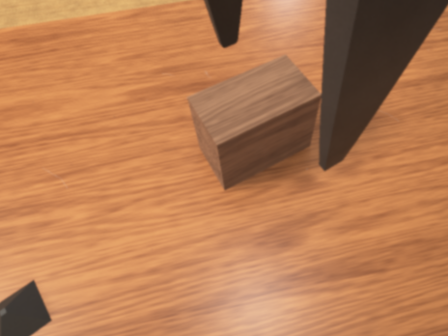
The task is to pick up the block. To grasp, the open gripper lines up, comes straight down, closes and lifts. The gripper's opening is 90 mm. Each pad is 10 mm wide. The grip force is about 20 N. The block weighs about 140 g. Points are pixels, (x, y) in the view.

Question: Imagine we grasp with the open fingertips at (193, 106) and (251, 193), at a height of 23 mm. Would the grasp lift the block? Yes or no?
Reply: Yes
